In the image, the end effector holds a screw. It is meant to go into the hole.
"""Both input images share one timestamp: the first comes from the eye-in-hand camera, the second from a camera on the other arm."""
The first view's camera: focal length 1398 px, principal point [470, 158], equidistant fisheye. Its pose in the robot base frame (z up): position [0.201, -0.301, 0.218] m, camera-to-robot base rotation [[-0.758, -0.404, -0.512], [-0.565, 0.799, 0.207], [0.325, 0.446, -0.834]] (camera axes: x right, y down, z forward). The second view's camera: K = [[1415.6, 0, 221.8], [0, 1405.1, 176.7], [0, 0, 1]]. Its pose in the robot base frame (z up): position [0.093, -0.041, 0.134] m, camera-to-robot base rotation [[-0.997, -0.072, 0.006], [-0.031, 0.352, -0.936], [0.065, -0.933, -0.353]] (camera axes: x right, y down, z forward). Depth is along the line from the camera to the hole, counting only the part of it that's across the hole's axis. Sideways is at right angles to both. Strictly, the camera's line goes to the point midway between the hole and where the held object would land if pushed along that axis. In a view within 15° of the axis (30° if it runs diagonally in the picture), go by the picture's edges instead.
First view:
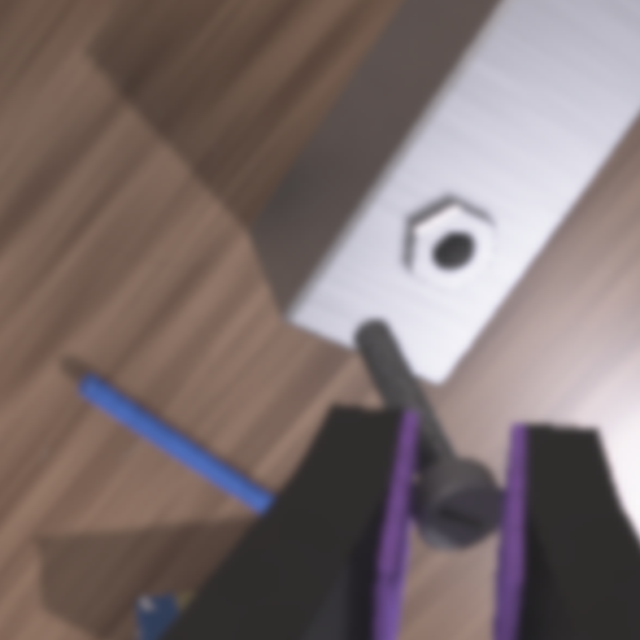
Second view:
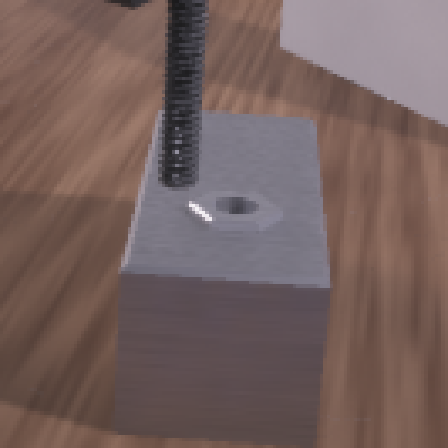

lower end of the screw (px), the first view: [371, 333]
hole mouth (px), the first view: [454, 251]
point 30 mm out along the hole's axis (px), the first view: [527, 365]
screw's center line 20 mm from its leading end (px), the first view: [413, 417]
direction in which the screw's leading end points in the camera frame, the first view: [-0.33, -0.45, 0.83]
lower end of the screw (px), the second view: [177, 182]
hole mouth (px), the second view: [235, 205]
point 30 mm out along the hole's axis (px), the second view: [249, 20]
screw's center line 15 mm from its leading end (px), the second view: [183, 84]
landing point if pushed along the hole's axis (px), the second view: [174, 235]
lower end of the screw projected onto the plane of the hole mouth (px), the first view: [356, 302]

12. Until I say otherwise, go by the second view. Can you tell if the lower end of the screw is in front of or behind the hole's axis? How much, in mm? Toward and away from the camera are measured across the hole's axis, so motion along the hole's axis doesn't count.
in front, 13.6 mm

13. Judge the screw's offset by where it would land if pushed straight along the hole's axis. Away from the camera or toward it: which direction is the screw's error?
Toward the camera.

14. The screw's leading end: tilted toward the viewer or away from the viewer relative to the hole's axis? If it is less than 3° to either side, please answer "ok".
ok
